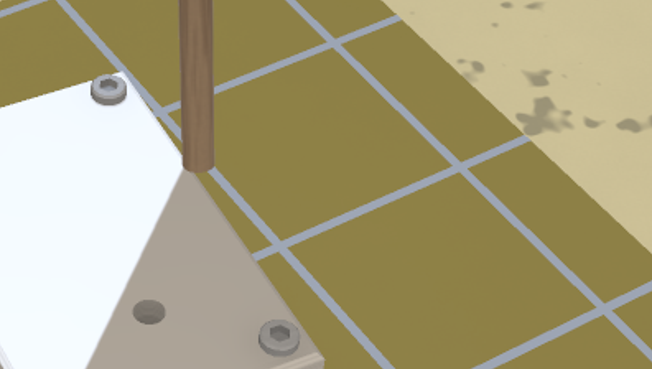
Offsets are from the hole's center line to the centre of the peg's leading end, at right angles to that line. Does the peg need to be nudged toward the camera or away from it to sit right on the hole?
Away from it
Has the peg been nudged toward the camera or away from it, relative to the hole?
Toward it
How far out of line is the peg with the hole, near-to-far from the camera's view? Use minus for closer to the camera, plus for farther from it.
-2 mm
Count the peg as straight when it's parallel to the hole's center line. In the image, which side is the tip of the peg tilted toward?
Right
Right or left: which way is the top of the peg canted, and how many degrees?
Left, 4 degrees
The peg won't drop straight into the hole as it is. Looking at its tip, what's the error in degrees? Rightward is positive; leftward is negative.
+4°
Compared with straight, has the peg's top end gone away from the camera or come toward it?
Away
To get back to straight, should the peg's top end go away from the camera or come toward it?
Toward
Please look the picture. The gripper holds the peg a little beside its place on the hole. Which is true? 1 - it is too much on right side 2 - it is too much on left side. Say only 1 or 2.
1
